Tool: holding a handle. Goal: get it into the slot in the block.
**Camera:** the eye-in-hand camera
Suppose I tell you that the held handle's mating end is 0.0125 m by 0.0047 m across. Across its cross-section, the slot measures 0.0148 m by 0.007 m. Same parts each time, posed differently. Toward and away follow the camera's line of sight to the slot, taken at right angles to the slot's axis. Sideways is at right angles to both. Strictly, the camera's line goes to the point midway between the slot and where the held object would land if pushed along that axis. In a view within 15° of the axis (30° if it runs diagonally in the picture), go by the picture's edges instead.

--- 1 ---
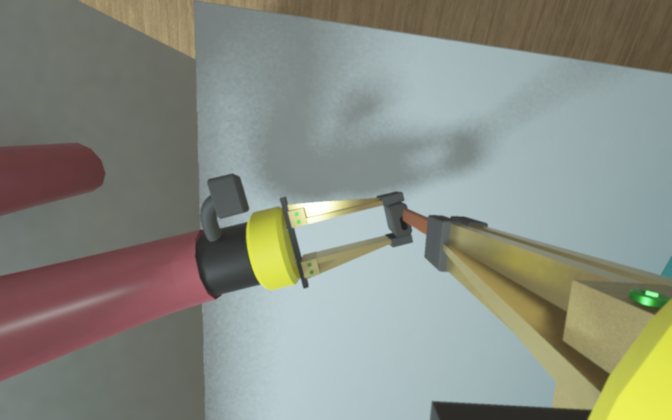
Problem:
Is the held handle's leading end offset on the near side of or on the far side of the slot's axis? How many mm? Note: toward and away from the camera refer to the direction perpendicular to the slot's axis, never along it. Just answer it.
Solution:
near side, 8.8 mm
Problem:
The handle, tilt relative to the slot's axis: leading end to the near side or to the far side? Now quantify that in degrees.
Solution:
0 deg
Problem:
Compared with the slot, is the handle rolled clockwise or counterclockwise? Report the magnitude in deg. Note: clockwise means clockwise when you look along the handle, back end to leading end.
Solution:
clockwise, 16 deg
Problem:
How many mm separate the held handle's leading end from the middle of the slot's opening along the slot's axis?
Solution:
Hard to tell at this size: roughly 2 to 30 mm. A closer look would settle it.

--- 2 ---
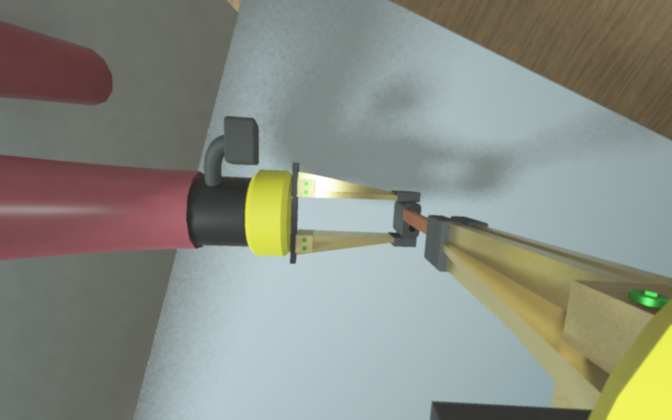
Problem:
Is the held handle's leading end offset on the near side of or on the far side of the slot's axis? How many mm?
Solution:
near side, 12.3 mm
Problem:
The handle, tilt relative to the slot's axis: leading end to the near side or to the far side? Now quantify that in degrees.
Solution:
0 deg
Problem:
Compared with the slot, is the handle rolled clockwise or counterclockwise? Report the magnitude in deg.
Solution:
counterclockwise, 6 deg
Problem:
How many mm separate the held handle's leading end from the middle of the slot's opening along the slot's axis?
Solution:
Hard to tell at this size: roughly 0 to 14 mm. A closer look would settle it.

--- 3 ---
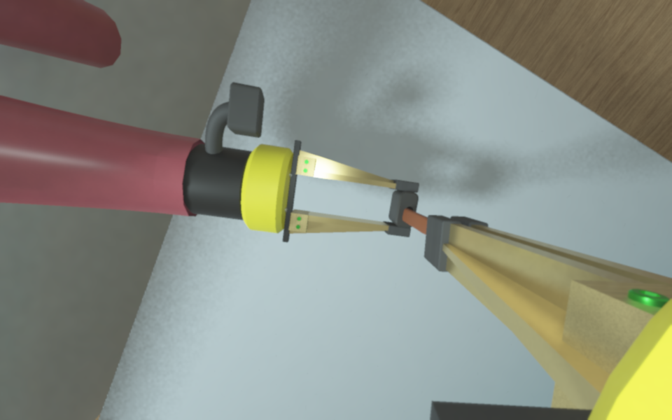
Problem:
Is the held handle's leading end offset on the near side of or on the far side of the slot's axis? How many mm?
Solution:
near side, 4.0 mm
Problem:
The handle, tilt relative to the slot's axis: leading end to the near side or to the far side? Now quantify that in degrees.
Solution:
0 deg
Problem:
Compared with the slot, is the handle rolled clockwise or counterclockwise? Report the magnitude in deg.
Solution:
clockwise, 2 deg
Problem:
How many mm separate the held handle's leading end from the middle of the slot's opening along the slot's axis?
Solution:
Hard to tell at this size: roughly 0 to 16 mm. A closer look would settle it.

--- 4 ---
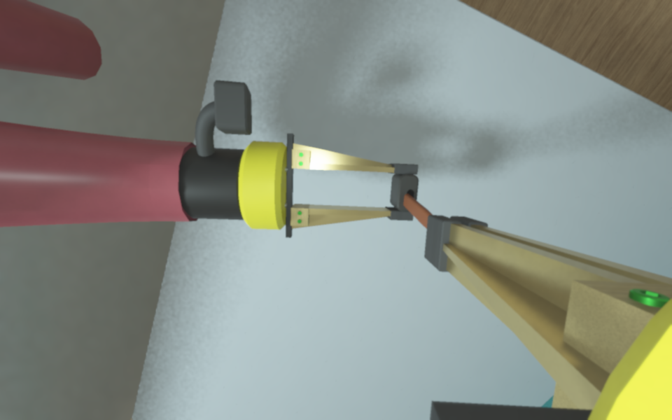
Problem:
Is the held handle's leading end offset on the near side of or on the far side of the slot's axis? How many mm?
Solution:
near side, 3.3 mm
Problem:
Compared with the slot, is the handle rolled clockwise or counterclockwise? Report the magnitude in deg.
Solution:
0 deg
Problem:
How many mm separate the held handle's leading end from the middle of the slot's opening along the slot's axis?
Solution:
Hard to tell at this size: roughly 0 to 15 mm. A closer look would settle it.
